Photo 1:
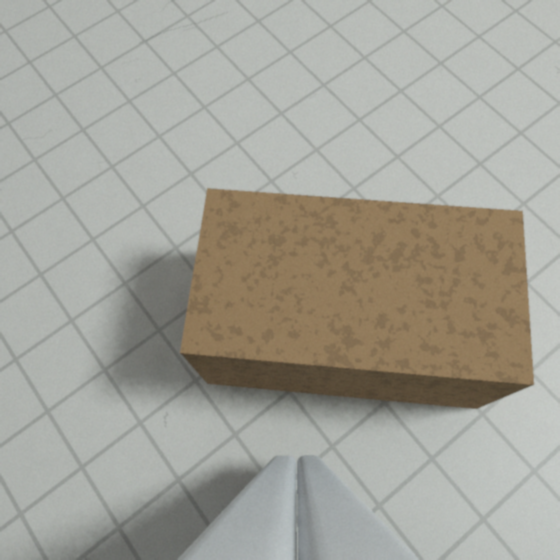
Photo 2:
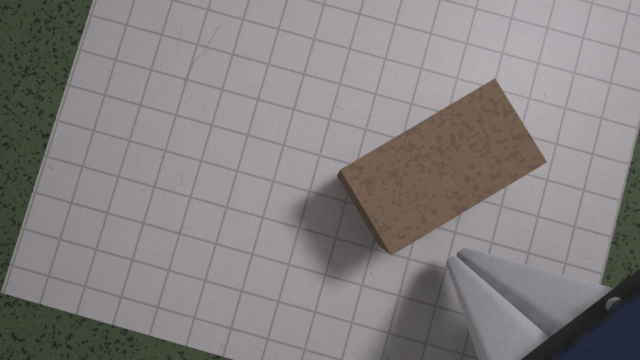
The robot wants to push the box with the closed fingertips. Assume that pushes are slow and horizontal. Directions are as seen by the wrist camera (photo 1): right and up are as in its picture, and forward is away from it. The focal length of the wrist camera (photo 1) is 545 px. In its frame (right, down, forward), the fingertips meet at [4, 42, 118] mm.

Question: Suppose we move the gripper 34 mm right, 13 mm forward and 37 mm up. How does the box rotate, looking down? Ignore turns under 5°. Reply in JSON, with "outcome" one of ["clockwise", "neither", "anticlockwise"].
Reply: {"outcome": "anticlockwise"}

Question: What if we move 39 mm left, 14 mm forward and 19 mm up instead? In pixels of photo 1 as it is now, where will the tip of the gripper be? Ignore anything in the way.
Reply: [134, 375]

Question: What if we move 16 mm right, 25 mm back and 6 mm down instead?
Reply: [391, 559]

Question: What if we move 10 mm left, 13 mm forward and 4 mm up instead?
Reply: [251, 438]
